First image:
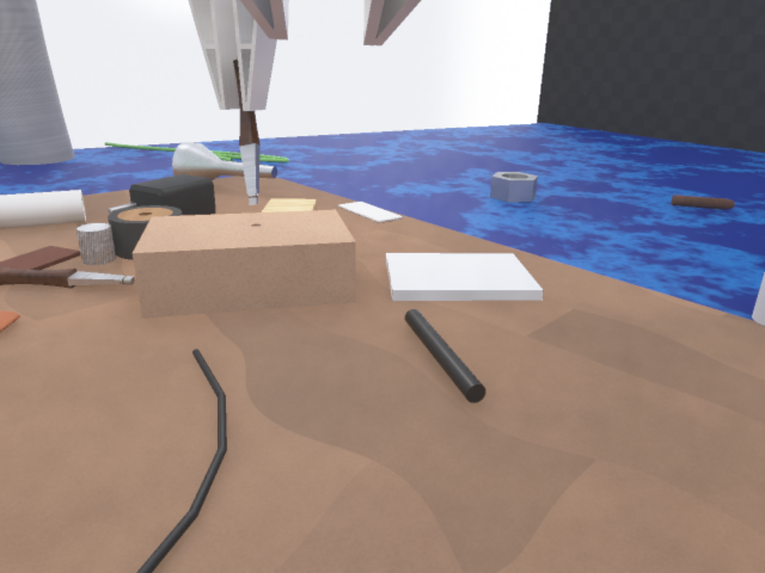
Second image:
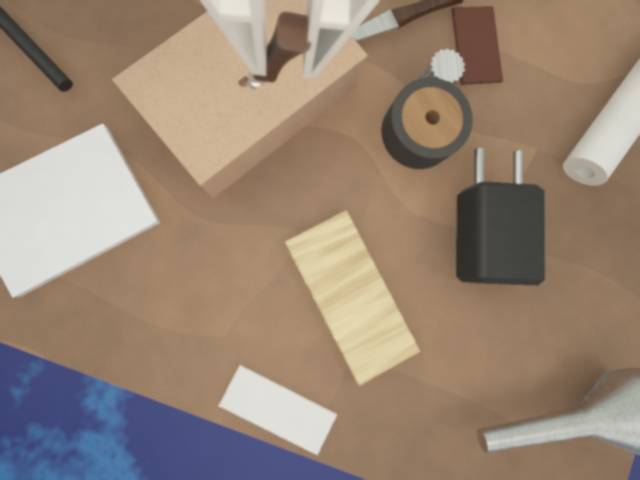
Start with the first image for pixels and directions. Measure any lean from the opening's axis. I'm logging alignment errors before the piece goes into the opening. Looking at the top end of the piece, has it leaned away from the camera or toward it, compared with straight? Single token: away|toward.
away

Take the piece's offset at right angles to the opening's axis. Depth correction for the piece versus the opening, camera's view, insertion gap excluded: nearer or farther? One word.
nearer

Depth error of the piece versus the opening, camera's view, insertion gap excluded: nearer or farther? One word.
farther

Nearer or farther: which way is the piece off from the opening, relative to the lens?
Farther
